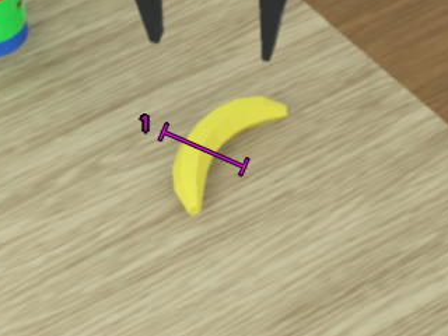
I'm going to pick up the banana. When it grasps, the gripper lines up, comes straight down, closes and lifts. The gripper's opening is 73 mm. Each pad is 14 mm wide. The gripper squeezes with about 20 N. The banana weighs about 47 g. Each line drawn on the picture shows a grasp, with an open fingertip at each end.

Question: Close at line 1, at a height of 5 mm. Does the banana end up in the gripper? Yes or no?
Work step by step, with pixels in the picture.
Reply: Open fingertips: (163, 131) and (244, 166)
Way in: clear.
The fingers overlap it by 19 mm from their tips.
Width at the pads: 27 mm
Once gripped, the pads press on it about 5° from head-on.
Weight: about 47 g
Center of mass: (215, 141), 7 mm horizontally from the middle of where it's gripped
The pads can hold that.
Answer: Yes
